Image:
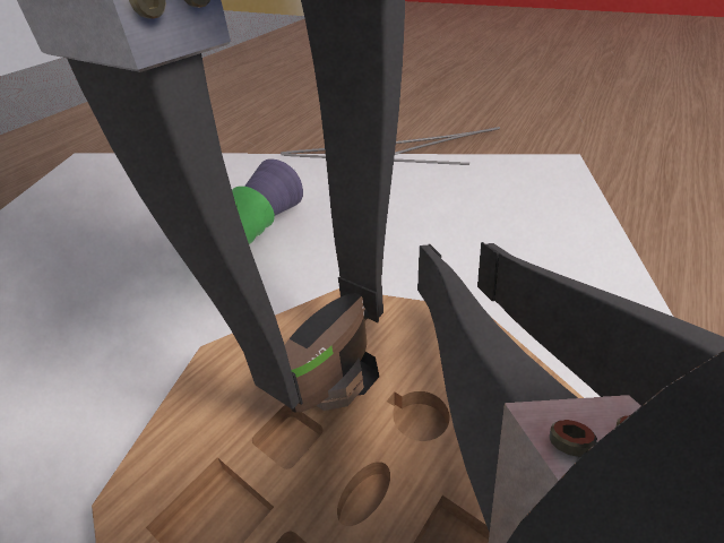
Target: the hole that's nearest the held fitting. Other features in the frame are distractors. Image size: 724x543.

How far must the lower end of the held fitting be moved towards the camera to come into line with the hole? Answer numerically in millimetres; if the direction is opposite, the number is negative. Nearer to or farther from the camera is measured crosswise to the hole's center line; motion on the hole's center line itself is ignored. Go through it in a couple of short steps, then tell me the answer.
Leading end at [333, 384], hole at [347, 370]
Gap along the axis ≈ 3.2 mm
Pushed straight in, it lands at [333, 389]
Its miss has a component of 16.9 px towards the camera
Scale that way ≈ 2.12 px/mm
Offset = 16.9 / 2.12 = 8.0 mm
So: -8.0
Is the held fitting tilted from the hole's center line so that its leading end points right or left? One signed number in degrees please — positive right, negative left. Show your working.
Leading end at [333, 384]
30 mm back along its center line: [322, 329]
If it were straight, that would be at [325, 330]
The difference has a component of 2.1 px left
At about 3.0 px/mm, that's 2.1 / 3.0 = 0.7 mm
Its top leans asin(0.7 / 30) = 1° that way, so its leading end points right
So: 1
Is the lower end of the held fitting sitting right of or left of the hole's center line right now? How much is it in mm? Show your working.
Leading end at [333, 384], hole at [347, 370]
Gap along the axis ≈ 3.2 mm
Pushed straight in, it lands at [333, 389]
Its miss has a component of 16.1 px left
Scale that way ≈ 2.58 px/mm
Offset = 16.1 / 2.58 = 6.2 mm
So: Left, 6.2 mm
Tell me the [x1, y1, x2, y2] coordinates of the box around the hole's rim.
[316, 346, 378, 397]
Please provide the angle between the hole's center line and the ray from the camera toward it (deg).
38°
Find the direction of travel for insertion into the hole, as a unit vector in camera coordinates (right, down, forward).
[0.05, 0.76, 0.64]
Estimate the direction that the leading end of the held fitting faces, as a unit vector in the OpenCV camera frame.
[0.07, 0.78, 0.63]
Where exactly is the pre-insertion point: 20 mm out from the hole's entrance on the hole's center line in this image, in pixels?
[343, 336]
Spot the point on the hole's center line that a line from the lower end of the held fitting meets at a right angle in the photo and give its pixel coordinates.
[347, 365]
